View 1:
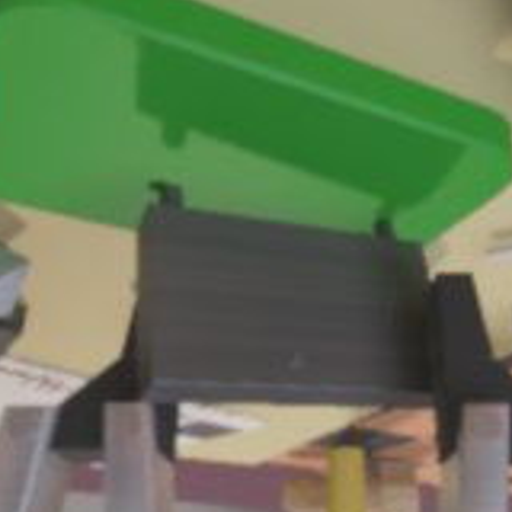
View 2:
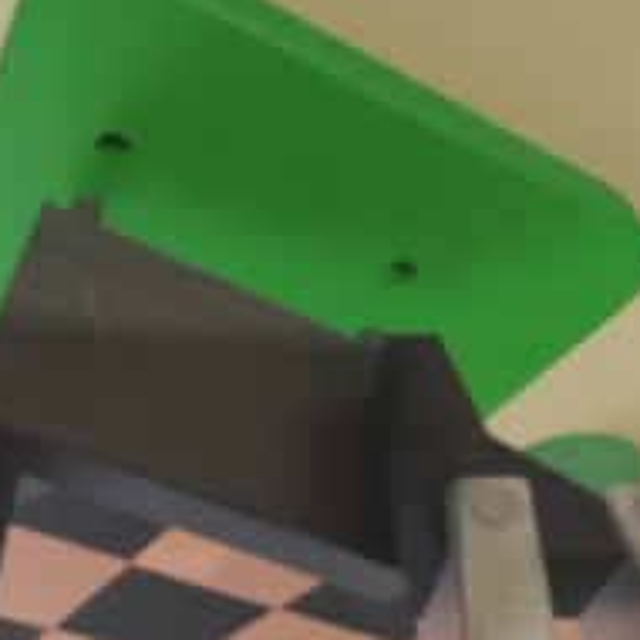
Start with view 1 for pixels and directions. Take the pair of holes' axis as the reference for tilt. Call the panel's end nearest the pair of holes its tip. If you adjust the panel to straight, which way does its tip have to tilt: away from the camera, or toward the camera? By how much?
Toward the camera, 4 degrees
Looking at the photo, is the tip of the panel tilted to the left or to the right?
To the left.
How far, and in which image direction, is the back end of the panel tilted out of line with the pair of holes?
8° to the right
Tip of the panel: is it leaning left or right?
Left.
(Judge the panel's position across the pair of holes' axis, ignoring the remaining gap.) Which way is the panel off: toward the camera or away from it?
Toward the camera, 7.5 mm.
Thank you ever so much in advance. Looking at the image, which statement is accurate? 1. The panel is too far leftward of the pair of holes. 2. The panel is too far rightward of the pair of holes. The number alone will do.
2
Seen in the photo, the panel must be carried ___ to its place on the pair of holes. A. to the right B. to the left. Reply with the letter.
B
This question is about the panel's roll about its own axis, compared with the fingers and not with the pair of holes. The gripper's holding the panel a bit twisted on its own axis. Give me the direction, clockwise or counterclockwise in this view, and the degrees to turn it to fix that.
Counterclockwise, 25°
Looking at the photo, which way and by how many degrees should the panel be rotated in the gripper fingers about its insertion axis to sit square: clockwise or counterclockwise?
counterclockwise, 25°
